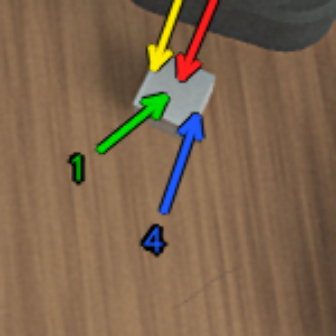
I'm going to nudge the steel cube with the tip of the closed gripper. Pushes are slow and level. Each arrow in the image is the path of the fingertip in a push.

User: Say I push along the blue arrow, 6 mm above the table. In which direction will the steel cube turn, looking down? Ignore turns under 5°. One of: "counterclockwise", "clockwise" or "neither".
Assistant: counterclockwise
